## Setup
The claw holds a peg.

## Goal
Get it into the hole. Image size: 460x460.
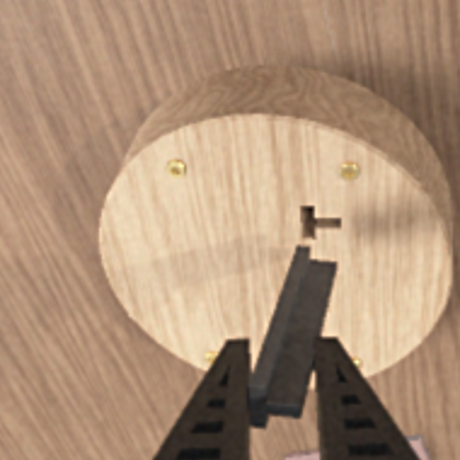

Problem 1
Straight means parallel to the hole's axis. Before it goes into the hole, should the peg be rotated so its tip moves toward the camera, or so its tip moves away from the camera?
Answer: It should be rotated so its tip moves toward the camera.
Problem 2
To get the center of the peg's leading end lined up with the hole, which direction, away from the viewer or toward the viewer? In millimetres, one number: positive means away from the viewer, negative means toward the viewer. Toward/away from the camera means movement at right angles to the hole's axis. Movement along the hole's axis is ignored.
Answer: -2
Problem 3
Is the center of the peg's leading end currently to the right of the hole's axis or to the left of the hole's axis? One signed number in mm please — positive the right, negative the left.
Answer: 1
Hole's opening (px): (321, 223)
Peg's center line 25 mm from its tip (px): (300, 322)
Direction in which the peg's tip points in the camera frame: [0.15, -0.53, 0.83]
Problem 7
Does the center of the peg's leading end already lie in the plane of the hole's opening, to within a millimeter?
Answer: No
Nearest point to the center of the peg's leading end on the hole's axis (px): (315, 257)
